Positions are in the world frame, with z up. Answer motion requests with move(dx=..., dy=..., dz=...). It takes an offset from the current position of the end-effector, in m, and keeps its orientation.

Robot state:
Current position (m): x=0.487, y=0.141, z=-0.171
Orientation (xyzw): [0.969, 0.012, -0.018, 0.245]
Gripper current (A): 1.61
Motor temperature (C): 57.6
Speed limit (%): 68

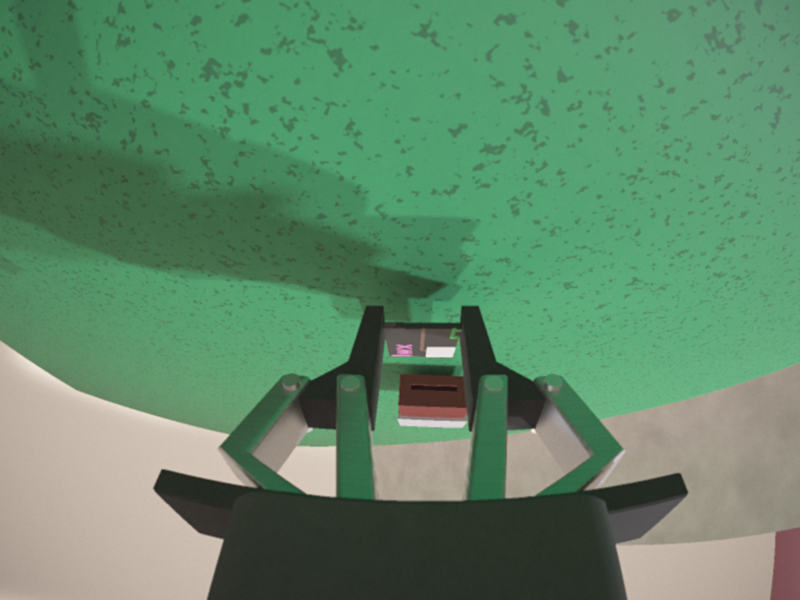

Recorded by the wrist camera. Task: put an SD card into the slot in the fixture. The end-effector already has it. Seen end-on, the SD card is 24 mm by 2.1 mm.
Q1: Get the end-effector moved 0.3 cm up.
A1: move(dx=0.000, dy=0.000, dz=0.003)
